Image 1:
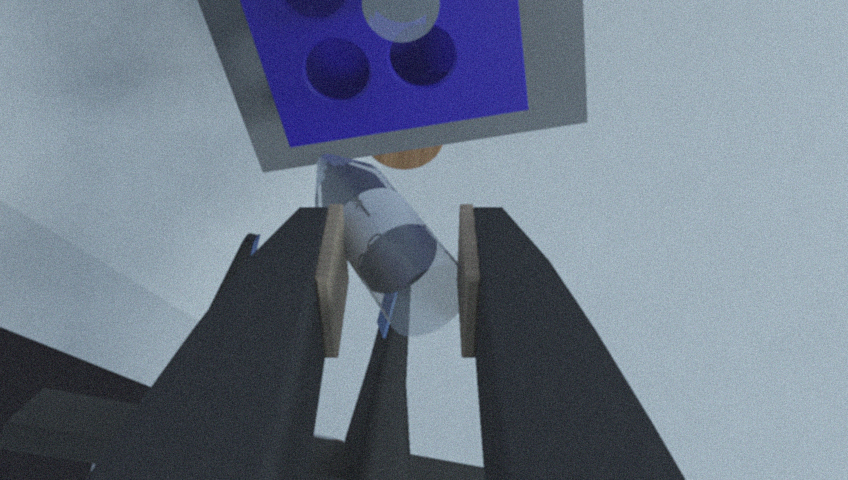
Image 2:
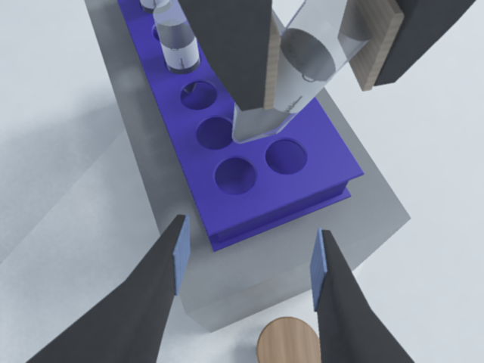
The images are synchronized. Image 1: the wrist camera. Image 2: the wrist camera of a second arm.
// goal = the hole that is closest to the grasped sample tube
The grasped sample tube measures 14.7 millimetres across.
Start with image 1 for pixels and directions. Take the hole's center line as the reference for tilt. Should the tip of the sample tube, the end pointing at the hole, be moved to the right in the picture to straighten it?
Yes

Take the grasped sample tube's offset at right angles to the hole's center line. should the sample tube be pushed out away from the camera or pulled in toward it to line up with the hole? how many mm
pulled in toward the camera, 4.9 mm

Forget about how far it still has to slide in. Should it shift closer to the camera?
Yes

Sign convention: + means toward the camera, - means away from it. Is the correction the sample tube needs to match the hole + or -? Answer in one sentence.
The correction is +.

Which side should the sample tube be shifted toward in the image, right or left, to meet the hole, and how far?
Left, 2.6 mm
